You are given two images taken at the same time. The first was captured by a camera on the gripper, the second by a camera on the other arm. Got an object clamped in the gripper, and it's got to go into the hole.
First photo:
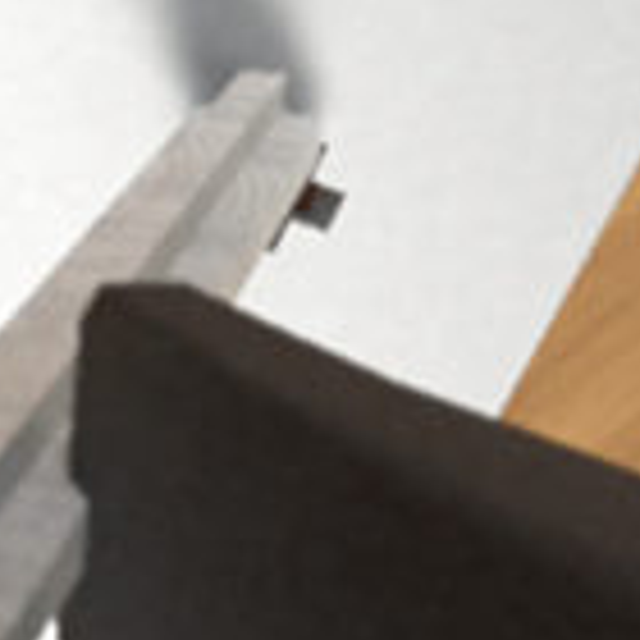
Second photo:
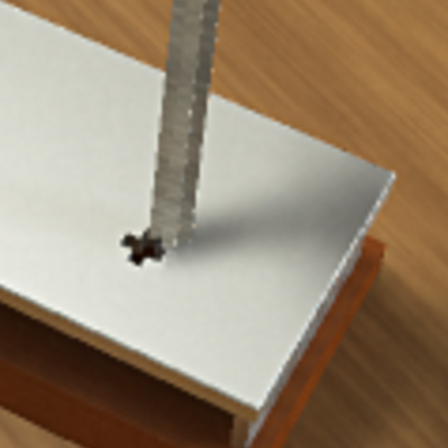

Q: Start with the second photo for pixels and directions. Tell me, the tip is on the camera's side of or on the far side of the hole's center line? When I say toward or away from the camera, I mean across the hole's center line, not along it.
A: Far side

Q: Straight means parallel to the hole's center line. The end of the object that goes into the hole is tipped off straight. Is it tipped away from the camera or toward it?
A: toward

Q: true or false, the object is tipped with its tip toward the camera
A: true

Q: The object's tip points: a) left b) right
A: a

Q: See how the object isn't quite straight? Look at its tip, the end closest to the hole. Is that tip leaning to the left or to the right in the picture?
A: Left

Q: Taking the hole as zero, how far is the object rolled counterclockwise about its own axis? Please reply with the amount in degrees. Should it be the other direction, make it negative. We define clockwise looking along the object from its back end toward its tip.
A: 20

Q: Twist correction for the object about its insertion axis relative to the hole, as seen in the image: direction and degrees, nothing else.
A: clockwise 20°

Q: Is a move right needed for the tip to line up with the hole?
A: No

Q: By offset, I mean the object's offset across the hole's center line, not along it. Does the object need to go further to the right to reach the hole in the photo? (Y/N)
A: N
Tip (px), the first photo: (259, 129)
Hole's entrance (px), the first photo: (279, 191)
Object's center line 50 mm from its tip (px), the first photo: (86, 366)
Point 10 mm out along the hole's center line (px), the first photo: (327, 236)
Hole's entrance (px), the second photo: (143, 247)
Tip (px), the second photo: (170, 236)
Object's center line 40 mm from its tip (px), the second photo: (195, 14)
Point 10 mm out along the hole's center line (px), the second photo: (145, 211)
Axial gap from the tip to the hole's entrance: 1 mm
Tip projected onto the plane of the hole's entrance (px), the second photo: (169, 241)
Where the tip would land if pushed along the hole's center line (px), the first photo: (252, 123)
